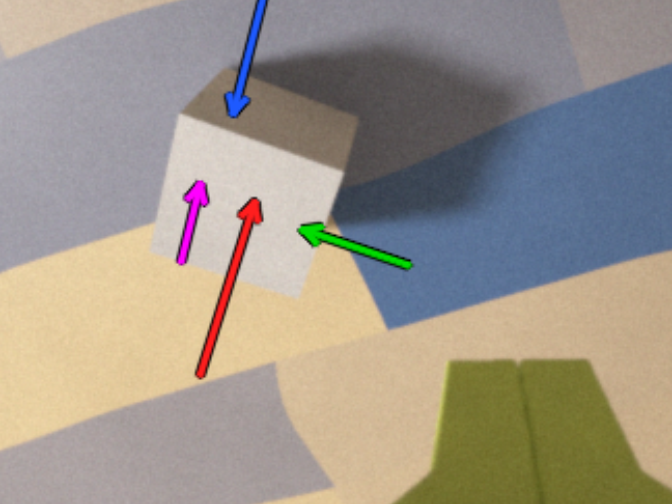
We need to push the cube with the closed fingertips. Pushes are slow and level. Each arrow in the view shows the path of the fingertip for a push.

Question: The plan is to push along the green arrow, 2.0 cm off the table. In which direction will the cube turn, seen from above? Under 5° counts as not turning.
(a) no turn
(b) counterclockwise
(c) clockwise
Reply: c

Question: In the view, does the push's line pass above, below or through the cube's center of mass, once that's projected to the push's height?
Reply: Below it

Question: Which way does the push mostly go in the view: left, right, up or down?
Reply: left

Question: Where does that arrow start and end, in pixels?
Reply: From (408, 265) to (303, 229)
